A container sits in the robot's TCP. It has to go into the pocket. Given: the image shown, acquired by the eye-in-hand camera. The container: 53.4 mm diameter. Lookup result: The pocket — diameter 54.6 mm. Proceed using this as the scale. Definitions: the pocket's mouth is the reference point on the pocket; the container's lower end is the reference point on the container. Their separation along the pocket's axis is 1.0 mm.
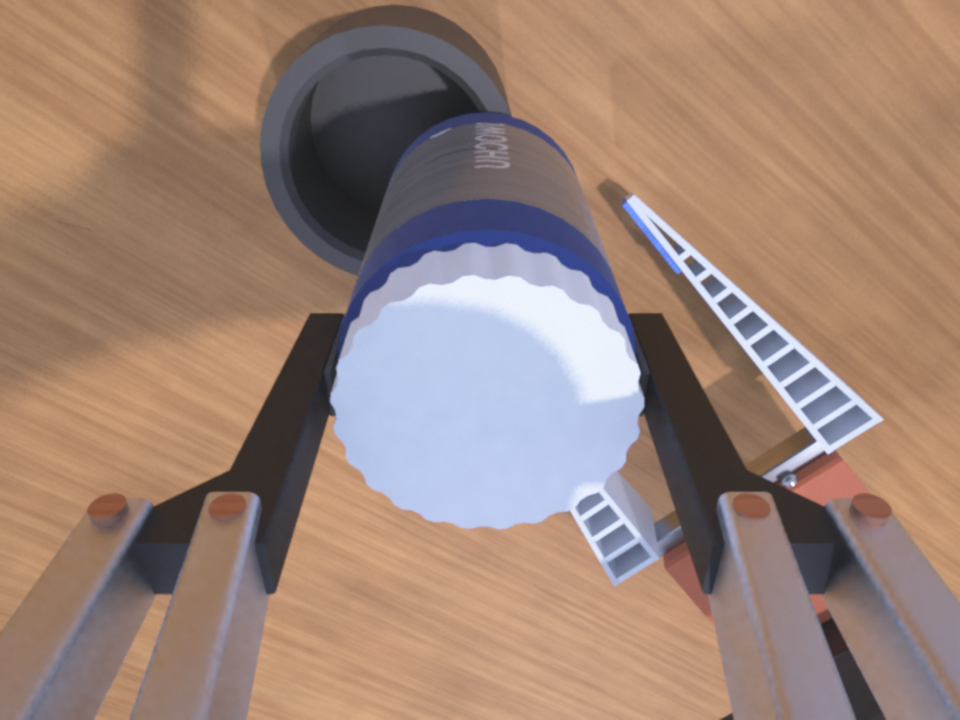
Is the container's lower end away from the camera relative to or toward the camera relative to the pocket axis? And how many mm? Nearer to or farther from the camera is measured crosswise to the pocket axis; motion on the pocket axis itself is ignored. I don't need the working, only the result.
10.2 mm away

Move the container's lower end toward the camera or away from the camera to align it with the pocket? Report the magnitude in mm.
10.2 mm toward

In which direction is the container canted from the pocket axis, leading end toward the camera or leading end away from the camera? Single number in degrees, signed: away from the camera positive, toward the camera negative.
1
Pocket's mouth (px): x=391, y=166
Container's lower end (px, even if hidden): x=484, y=210
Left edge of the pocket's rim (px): x=287, y=158
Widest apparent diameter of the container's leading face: 179 px
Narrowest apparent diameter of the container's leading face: 171 px
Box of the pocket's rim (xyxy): [287, 57, 493, 260]
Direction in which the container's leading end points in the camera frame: [0.00, -0.53, 0.85]
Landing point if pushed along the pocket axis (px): x=484, y=209
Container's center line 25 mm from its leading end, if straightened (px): x=487, y=247
